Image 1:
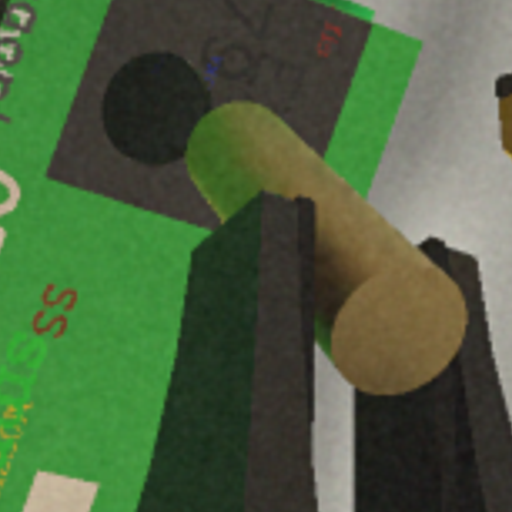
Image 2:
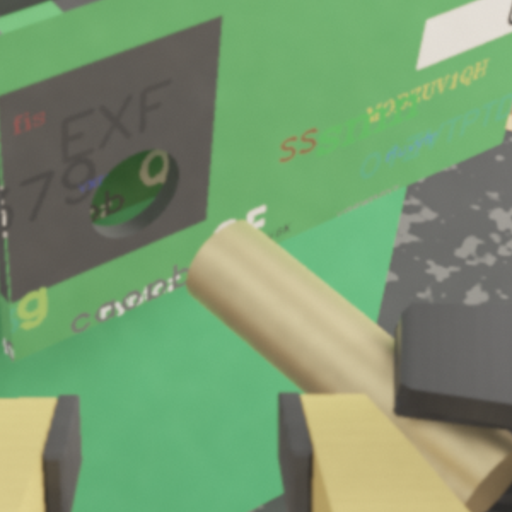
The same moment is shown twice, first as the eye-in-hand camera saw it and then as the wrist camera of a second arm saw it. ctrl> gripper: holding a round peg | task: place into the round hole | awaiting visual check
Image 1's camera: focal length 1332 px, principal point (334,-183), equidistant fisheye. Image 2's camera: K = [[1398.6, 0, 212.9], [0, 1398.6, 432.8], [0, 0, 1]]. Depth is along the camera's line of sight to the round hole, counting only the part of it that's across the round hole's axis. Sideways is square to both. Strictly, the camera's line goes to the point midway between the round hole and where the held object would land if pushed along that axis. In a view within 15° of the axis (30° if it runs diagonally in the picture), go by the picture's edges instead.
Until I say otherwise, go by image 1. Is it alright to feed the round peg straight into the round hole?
Not yet. Tilt the round peg's back end 9° up in the image, pivoting on its leading end. Shift the round peg 3.1 mm closer to the camera. Then slide it straight in.
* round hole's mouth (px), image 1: (157,108)
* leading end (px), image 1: (237,152)
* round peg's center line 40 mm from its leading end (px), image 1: (390,321)
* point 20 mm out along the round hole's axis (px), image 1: (221,144)
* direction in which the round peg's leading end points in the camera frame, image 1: [-0.35, -0.09, 0.93]
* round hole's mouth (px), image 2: (135,194)
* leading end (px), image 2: (220,259)
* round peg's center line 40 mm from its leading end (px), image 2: (479,475)
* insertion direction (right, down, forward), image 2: [-0.57, -0.66, 0.49]
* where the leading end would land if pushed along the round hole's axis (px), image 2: (138,174)
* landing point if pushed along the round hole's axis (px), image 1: (180,120)
